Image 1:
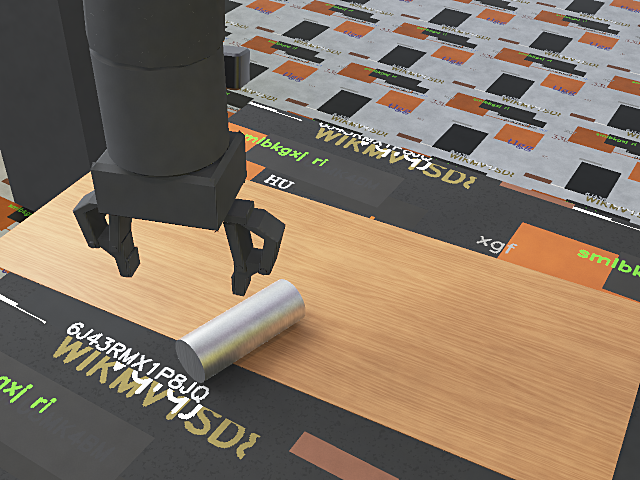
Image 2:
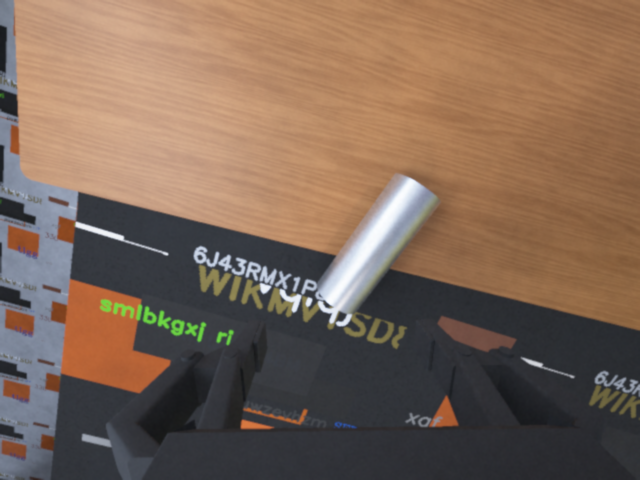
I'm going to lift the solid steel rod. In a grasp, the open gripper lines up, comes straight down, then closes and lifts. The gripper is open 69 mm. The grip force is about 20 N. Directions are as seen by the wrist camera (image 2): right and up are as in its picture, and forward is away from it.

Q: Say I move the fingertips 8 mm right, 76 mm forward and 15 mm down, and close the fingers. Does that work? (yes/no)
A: no

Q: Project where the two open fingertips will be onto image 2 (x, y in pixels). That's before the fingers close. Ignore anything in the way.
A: (297, 317) and (387, 316)
